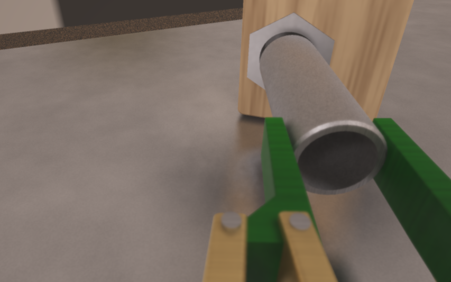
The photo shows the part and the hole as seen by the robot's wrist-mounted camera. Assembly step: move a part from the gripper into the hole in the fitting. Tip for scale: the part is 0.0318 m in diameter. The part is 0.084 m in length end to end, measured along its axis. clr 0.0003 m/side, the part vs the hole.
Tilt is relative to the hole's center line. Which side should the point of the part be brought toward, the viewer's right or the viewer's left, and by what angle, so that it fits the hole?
The viewer's right, 17.4°
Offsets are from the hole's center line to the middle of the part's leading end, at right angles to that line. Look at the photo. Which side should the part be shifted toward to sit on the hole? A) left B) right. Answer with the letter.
A
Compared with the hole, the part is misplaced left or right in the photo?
Right
